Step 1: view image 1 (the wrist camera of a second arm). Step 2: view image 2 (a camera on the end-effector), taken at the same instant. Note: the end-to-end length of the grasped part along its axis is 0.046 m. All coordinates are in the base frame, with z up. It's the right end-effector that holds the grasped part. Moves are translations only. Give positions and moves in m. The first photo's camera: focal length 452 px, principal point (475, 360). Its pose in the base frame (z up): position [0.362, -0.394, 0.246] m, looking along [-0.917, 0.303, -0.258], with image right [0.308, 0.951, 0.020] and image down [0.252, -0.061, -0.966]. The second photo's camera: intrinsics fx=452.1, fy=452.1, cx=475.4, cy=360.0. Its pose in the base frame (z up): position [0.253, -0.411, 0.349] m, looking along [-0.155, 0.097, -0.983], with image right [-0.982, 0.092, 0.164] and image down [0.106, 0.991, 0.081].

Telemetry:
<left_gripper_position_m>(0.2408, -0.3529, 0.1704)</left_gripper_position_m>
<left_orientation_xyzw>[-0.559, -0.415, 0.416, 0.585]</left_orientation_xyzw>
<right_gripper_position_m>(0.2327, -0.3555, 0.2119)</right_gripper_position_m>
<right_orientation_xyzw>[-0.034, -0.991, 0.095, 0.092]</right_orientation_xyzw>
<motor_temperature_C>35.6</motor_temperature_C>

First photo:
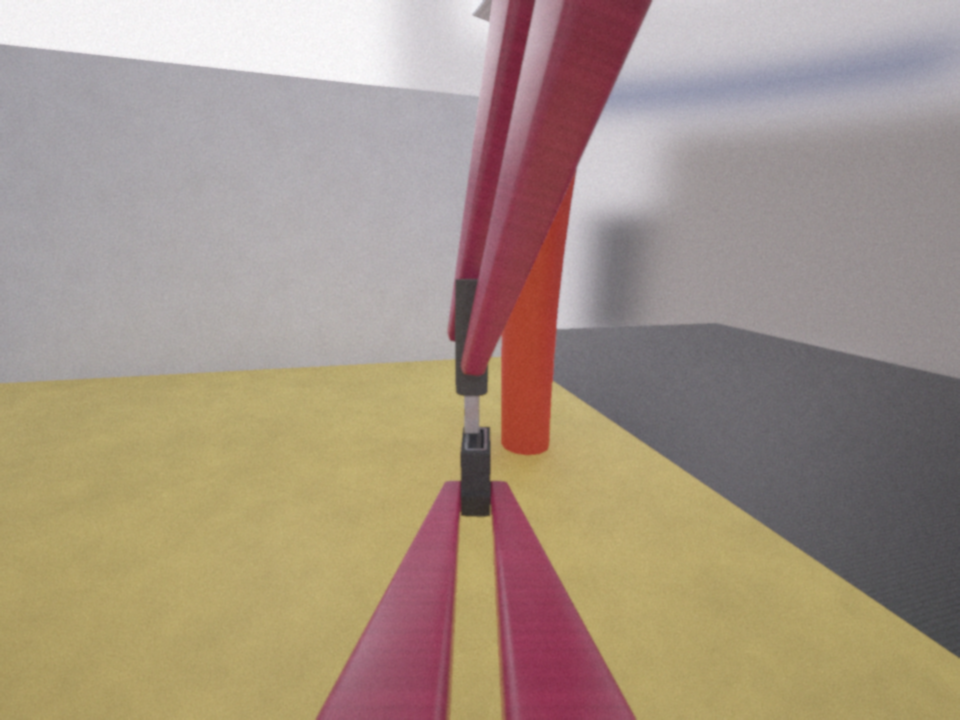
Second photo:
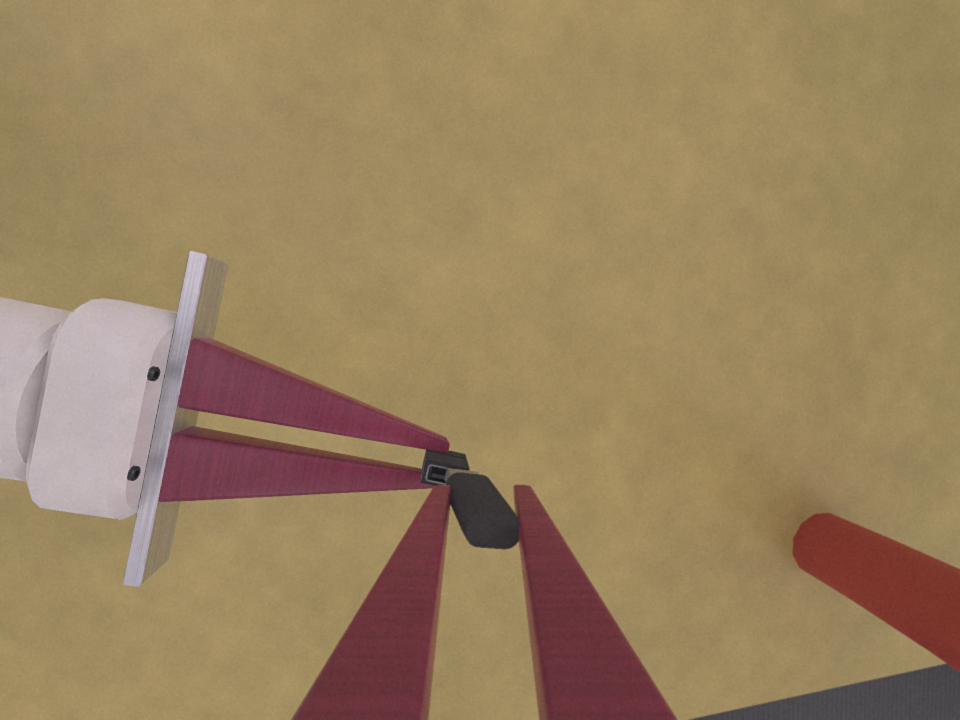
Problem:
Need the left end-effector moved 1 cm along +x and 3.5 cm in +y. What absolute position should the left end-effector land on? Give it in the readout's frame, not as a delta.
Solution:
(0.2508, -0.3179, 0.1704)
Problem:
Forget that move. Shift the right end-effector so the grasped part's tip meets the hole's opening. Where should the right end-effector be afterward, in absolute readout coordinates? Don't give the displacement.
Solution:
(0.2385, -0.3558, 0.2106)
